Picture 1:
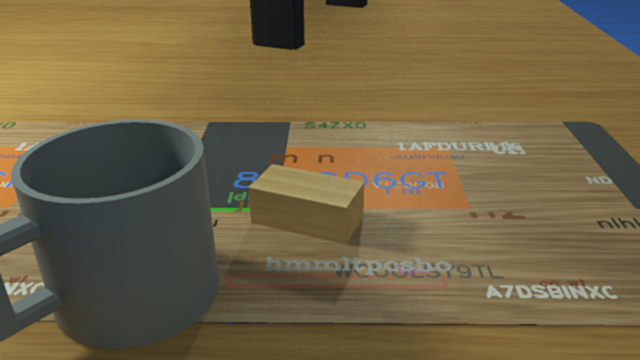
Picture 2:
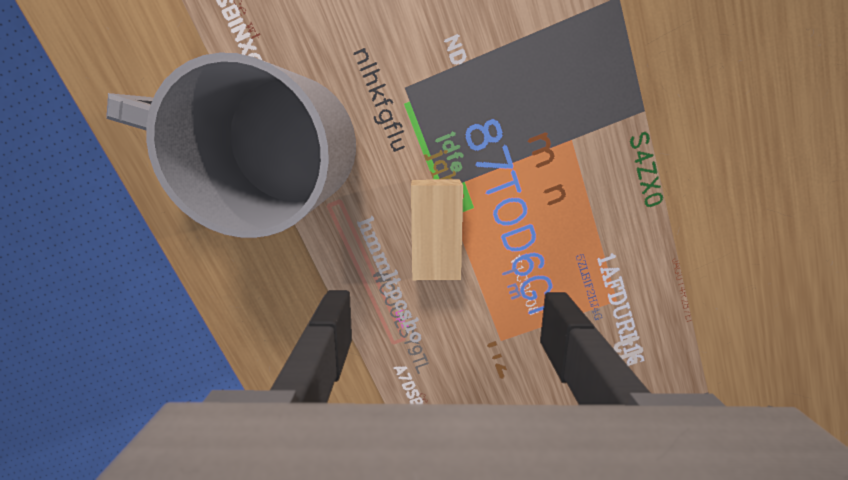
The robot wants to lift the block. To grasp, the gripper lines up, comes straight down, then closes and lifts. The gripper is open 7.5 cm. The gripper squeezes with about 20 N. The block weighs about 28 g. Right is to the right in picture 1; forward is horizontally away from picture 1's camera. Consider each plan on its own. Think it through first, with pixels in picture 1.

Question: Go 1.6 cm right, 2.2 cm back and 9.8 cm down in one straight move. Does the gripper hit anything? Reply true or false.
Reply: Path of the gripper's tip: (316, 22) to (347, 209)
Height above the table: 12.0 cm to 2.2 cm
Nothing is in the way.
Answer: false

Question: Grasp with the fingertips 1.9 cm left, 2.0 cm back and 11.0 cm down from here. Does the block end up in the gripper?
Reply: Open fingertips: (253, 265) and (312, 196)
Their height above the table: 1.0 cm
Way in: a finger hits the block at (296, 170).
Answer: No.

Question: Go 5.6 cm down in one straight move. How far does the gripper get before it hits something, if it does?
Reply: Path of the gripper's tip: (316, 22) to (317, 124)
Height above the table: 12.0 cm to 6.4 cm
Nothing is in the way.
Answer: All the way

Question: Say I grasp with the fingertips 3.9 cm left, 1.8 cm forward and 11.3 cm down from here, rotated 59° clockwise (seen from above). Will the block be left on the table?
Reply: Open fingertips: (195, 202) and (315, 192)
Their height above the table: 0.7 cm
Way in: a finger hits the block at (318, 175).
Answer: Yes.
